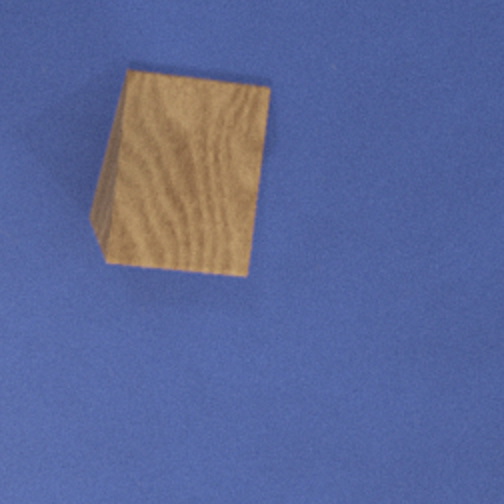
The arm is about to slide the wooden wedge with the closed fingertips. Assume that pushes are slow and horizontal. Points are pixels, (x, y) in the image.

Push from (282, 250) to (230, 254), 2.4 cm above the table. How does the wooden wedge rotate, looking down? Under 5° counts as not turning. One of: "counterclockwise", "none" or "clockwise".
clockwise
